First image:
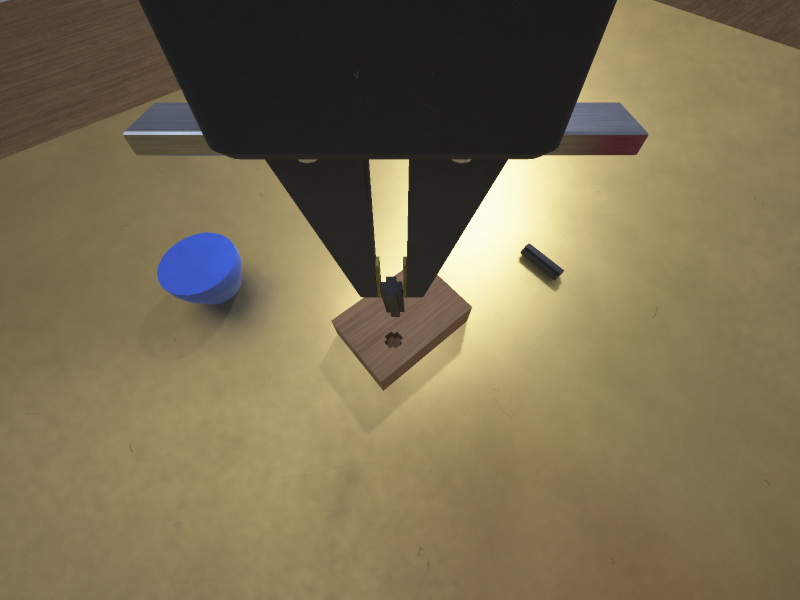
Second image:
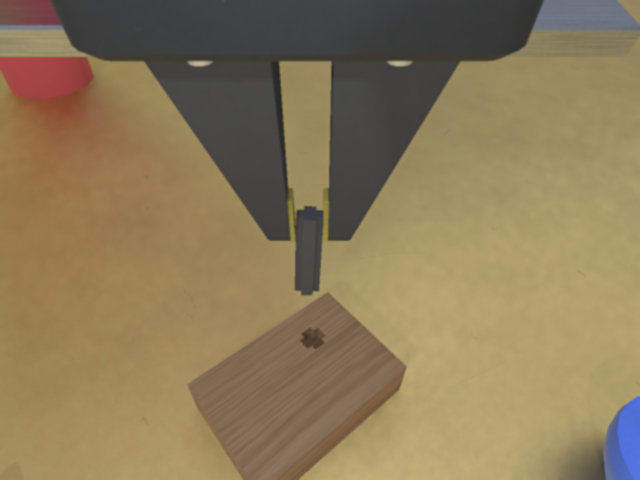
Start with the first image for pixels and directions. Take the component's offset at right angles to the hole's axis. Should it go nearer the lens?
Yes
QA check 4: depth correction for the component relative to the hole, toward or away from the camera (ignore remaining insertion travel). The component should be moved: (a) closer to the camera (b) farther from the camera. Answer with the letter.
a
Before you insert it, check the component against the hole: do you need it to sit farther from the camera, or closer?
Closer
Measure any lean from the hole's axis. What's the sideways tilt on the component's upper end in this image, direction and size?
Left, 3°
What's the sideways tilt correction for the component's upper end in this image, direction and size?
Right, 3°
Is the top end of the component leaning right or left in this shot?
Left.
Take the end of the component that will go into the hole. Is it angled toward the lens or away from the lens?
Away from the lens
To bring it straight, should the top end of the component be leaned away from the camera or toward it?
Lean it 10 degrees away from the camera.
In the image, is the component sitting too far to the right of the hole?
Yes
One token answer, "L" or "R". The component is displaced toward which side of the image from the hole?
R
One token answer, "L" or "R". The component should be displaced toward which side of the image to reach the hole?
L
